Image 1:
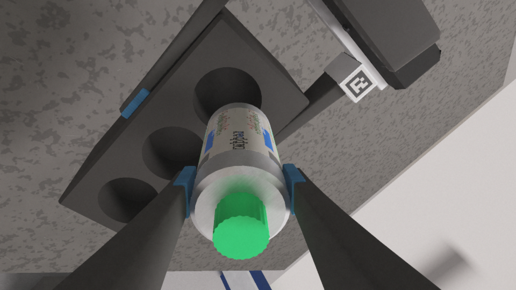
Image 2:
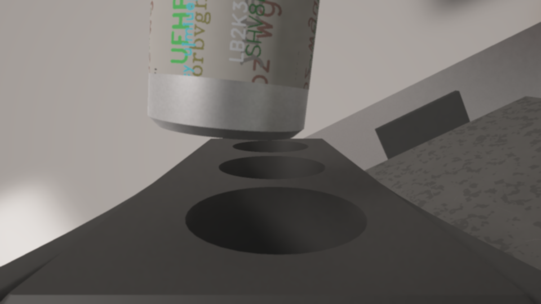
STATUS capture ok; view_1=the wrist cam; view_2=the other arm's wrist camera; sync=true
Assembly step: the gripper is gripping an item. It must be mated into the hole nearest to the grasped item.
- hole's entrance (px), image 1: (227, 101)
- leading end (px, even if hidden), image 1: (238, 131)
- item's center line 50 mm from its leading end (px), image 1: (239, 181)
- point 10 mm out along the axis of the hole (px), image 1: (228, 108)
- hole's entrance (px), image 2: (275, 211)
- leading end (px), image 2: (227, 128)
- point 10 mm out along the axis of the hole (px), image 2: (275, 168)
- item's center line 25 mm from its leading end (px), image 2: (236, 14)
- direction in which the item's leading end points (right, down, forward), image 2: [-0.10, 0.98, 0.18]
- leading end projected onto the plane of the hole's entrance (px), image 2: (229, 205)
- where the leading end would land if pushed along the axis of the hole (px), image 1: (236, 117)
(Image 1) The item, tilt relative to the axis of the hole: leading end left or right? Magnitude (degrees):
right, 3.3°
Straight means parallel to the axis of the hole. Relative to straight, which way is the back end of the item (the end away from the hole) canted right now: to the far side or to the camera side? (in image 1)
Camera side
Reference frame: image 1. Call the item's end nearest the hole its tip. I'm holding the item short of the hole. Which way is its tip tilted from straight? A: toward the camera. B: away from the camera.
B
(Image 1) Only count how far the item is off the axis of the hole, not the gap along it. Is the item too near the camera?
No
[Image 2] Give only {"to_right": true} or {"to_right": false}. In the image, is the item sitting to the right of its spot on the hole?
{"to_right": false}
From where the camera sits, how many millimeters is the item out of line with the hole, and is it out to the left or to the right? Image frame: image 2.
11 mm, to the left
